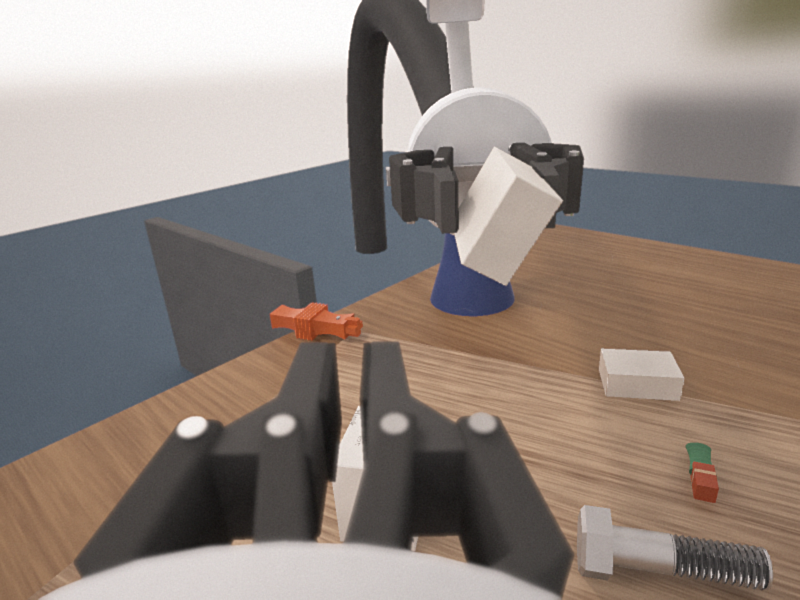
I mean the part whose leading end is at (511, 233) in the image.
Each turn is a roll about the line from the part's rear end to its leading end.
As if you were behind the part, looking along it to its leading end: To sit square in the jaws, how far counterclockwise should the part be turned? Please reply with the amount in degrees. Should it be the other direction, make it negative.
-30
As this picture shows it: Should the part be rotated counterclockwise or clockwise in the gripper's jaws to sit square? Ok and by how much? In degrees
counterclockwise, 30°
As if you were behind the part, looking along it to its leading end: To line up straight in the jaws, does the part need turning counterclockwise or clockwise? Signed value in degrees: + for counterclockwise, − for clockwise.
-30
